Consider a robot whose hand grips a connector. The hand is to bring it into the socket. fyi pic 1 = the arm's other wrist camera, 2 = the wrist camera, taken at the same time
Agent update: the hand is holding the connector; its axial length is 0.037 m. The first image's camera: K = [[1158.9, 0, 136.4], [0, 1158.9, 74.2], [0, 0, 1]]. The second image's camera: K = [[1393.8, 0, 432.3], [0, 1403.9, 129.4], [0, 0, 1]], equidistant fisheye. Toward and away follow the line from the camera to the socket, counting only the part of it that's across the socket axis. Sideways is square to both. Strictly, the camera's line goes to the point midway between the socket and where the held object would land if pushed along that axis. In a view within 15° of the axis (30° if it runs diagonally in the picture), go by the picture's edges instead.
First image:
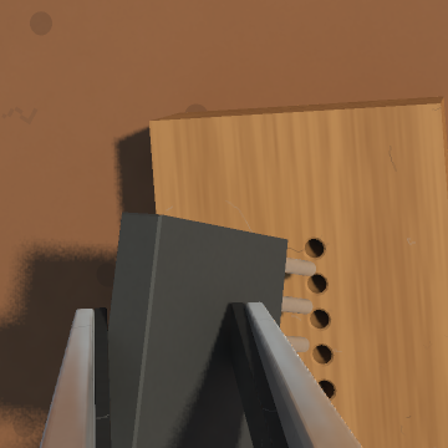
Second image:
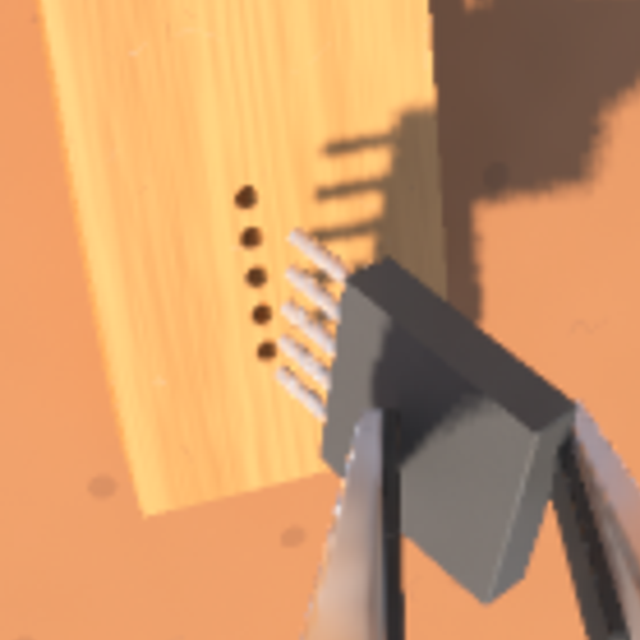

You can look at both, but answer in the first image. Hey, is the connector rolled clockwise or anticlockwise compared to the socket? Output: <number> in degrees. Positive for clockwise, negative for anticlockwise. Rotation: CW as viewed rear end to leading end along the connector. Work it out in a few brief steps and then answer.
Across its leading end, its midline runs from (295, 429) to (310, 261)
Matched to the socket, that would run from (301, 430) to (305, 261)
So it's rolled about 4° clockwise
Final answer: 4

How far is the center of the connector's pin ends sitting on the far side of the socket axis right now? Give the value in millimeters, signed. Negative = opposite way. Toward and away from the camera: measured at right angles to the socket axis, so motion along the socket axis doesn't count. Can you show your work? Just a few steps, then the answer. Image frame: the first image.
The first image: leading end at (303, 344), socket at (319, 319)
The second image: leading end at (287, 306), socket at (258, 277)
Let g be the gap along the axis, d the offset away from the first image's camera, and s the offset to the right in the first image
s ≈ -0.3 mm
In the first image it looks 4.0 mm out along the axis: 0.27 g + 0.96 d = 4.0
In the second image it looks 4.3 mm out along the axis: 0.51 g - 0.56 d - 0.65 s = 4.3
Solving: g = 9.6 mm, d = 1.5 mm
Final answer: 1.5

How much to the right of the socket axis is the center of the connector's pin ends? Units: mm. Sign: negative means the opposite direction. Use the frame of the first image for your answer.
-0.3

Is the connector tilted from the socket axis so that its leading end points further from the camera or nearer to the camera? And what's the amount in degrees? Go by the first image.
Further, 2°

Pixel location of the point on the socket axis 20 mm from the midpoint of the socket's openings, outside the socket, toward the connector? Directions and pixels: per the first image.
(299, 357)

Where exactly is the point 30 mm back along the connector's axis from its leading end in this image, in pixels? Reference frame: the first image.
(163, 333)

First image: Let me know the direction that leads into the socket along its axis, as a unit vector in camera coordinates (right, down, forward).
[0.28, -0.03, 0.96]

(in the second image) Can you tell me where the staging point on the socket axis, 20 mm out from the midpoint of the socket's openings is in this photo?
(305, 365)

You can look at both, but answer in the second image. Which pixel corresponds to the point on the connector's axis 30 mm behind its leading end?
(483, 473)

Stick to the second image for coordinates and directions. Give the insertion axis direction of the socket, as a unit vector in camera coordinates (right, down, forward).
[-0.35, -0.36, 0.86]

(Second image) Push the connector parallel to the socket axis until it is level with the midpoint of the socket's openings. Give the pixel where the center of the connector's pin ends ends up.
(266, 266)

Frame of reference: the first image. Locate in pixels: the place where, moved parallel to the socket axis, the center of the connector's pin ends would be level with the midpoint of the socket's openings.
(312, 327)

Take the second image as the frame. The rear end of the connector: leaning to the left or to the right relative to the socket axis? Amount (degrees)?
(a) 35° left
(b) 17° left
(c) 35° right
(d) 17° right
d

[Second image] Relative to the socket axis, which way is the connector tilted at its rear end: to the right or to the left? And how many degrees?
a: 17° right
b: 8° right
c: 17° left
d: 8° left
a
